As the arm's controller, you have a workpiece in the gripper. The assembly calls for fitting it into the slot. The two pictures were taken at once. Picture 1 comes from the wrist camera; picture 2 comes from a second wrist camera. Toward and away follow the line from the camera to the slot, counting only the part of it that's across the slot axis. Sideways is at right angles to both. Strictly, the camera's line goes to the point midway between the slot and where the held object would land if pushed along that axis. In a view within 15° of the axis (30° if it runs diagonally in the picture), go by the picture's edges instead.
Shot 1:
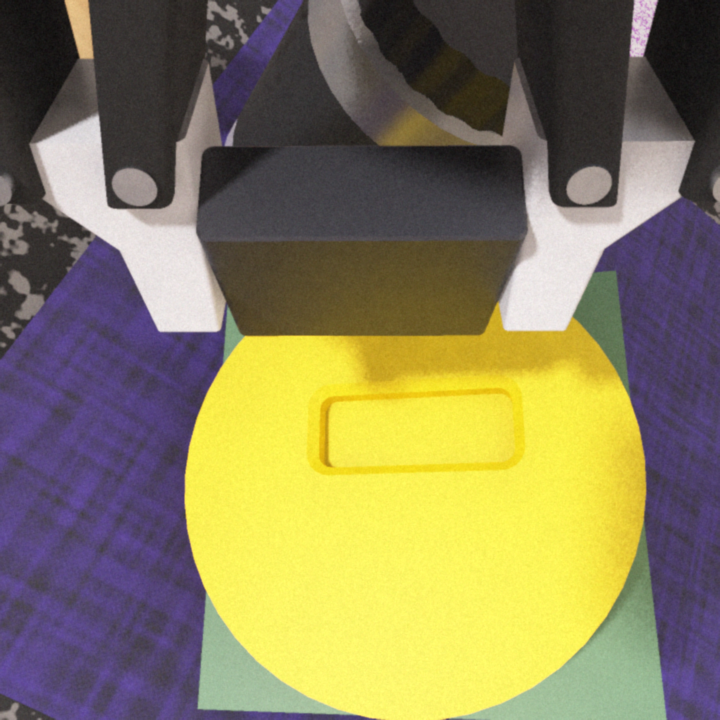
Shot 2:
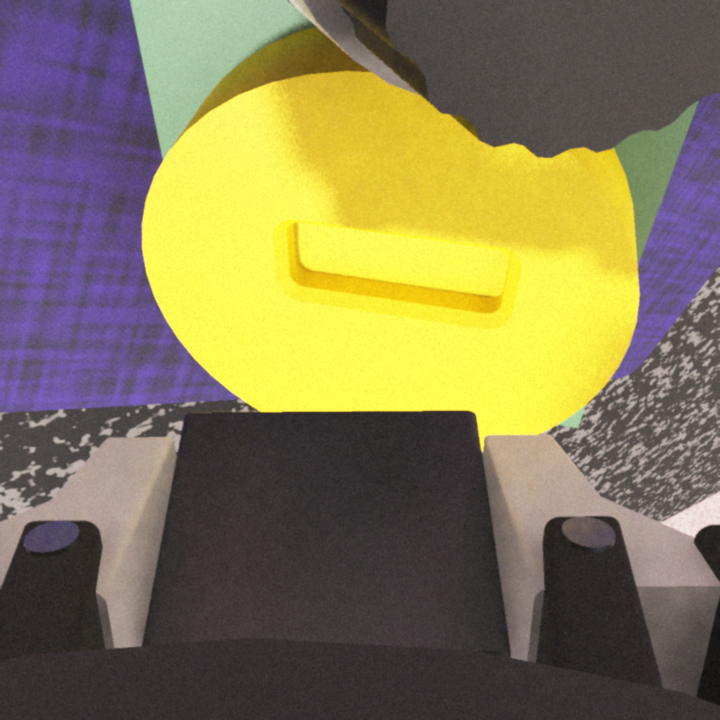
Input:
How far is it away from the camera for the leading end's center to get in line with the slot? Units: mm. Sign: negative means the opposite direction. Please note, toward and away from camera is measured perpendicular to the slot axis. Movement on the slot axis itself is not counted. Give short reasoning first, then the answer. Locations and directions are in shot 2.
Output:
Shot 2: leading end at [331, 438], slot at [393, 276]
Shot 1: leading end at [362, 298], slot at [412, 425]
Let g be the gap along the axis, d the offset away from shot 2's camera, and s the offset to the right in shot 2
s ≈ -2.4 mm
In shot 2 it looks 22.2 mm out along the axis: 0.66 g + 0.75 d + 0.01 s = 22.2
In shot 1 it looks 20.0 mm out along the axis: 0.28 g - 0.74 d - 0.61 s = 20.0
Solving: g = 43.5 mm, d = -8.6 mm
Answer: +8.6
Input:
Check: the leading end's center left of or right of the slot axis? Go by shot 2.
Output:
Left
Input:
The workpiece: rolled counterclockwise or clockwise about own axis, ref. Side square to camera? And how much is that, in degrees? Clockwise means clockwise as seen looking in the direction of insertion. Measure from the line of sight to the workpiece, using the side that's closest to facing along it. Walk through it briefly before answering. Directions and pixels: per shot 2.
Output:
Across its leading end, its midline runs from [190, 439] to [472, 437]
Square to the camera, that would run from [190, 436] to [471, 440]
So it's rolled about 2° counterclockwise
Answer: Counterclockwise, 2°
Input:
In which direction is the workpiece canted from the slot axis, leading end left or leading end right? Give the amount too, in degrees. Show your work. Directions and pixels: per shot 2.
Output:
Leading end at [331, 438]
20 mm back along its center line: [329, 583]
If it were straight, that would be at [291, 579]
The difference has a component of 37.3 px right
At about 8.94 px/mm, that's 37.3 / 8.94 = 4.2 mm
Its tail end leans asin(4.2 / 20) = 12° that way, so its leading end points left
Answer: Left, 12°
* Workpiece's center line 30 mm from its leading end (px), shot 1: [361, 192]
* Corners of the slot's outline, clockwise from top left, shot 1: [317, 394], [511, 383], [515, 459], [315, 465]
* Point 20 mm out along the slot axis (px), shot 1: [395, 397]
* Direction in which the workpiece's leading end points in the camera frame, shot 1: [0.00, 0.32, 0.95]
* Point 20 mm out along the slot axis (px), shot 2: [371, 357]
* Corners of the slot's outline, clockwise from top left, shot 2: [282, 227], [511, 258], [498, 323], [287, 291]
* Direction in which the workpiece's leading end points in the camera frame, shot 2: [-0.01, -0.74, 0.67]
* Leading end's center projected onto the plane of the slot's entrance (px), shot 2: [389, 235]
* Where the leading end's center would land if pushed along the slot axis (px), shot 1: [406, 383]
